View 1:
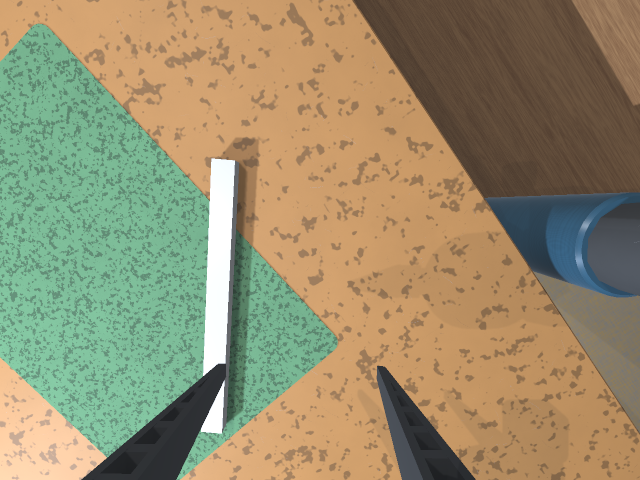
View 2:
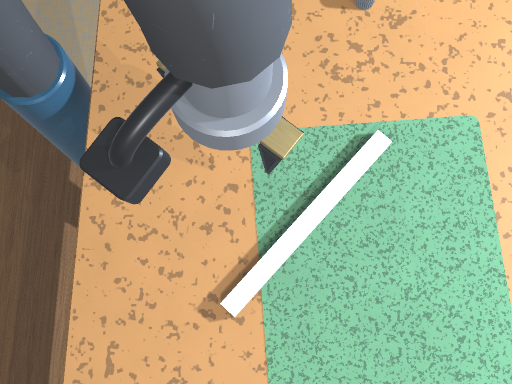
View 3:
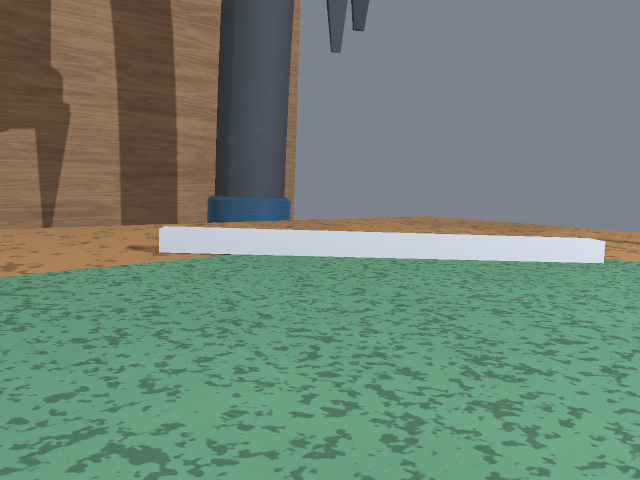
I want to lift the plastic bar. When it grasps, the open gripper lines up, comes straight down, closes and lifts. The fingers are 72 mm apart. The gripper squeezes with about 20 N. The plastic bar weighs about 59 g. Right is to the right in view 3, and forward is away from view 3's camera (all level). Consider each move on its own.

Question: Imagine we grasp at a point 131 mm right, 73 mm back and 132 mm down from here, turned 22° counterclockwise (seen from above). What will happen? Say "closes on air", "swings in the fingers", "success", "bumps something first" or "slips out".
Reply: swings in the fingers

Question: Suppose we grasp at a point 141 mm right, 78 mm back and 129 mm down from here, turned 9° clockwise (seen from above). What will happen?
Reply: It's held firmly, and lifts cleanly.

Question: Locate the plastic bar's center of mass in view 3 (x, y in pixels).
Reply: (385, 244)

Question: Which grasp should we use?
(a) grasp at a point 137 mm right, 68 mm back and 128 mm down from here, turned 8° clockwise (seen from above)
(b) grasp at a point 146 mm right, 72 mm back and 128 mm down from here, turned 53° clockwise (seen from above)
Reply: (a)

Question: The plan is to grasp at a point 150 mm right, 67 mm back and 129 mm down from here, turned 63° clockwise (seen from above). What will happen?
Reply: It slips out as the fingers close.

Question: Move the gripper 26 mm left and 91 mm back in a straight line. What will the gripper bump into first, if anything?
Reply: Nothing

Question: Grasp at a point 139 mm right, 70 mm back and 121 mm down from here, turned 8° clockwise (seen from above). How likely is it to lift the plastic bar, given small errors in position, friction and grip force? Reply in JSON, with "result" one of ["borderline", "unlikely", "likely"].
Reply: {"result": "unlikely"}

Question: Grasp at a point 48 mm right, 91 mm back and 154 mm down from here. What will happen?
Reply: A finger hits the table on the way in.

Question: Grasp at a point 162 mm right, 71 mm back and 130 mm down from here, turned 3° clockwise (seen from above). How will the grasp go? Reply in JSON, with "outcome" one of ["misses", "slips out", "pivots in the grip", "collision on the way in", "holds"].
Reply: {"outcome": "misses"}
